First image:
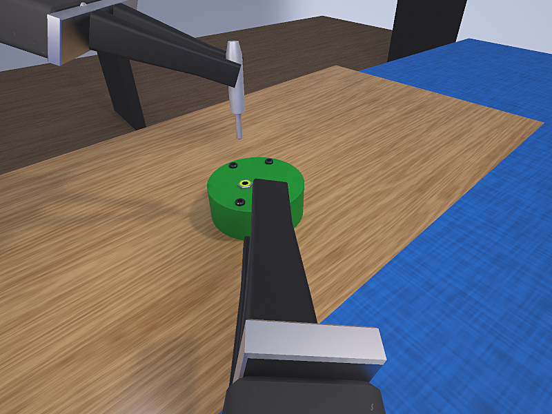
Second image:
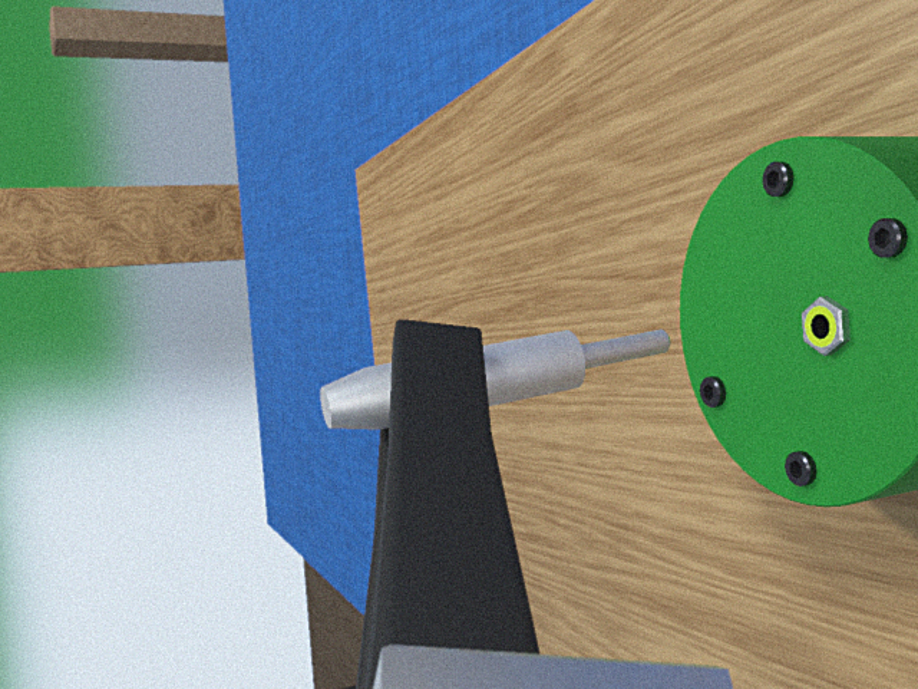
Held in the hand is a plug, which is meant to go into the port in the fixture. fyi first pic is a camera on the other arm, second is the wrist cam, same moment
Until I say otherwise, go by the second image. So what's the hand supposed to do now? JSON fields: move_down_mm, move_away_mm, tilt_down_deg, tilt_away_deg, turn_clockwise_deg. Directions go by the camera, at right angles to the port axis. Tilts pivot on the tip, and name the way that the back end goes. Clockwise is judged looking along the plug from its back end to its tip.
{"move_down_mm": 0.5, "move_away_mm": 2.1, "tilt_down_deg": -4, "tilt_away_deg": -4, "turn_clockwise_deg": 0}
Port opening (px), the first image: (245, 183)
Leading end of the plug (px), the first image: (239, 138)
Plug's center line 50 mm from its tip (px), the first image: (234, 57)
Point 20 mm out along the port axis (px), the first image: (243, 159)
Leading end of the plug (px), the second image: (665, 340)
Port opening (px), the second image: (820, 326)
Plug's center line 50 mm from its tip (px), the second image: (382, 396)
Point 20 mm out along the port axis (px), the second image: (736, 335)
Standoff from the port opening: 37 mm
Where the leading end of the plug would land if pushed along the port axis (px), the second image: (828, 323)
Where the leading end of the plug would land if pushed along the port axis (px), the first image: (243, 184)
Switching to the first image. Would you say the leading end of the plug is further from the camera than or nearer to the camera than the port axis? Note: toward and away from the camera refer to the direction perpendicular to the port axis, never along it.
Nearer
